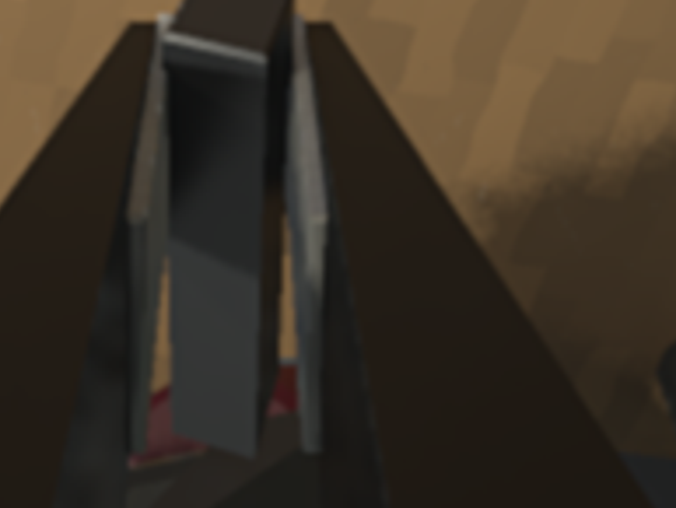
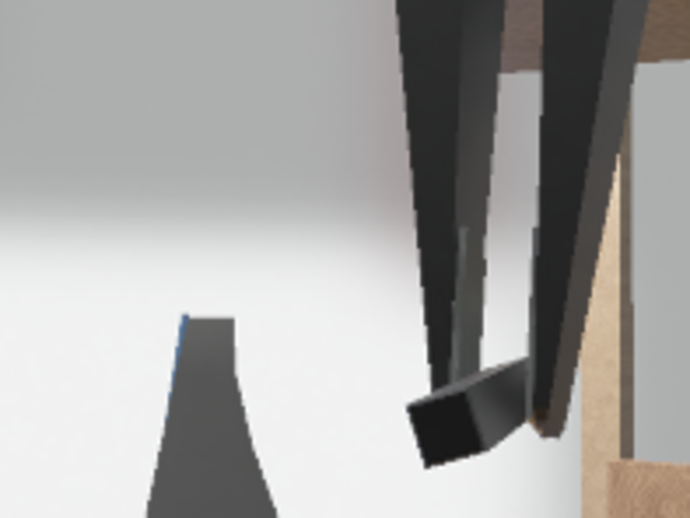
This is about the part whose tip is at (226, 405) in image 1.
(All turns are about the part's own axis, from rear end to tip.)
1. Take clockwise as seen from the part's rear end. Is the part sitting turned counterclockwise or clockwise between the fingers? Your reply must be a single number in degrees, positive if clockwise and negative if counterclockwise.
18
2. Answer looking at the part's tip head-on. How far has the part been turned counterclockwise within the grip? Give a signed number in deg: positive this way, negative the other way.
18
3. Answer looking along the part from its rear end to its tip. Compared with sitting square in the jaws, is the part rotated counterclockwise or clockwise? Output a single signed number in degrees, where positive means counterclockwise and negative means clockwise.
-18
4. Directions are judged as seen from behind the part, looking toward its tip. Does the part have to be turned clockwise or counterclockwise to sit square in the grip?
counterclockwise
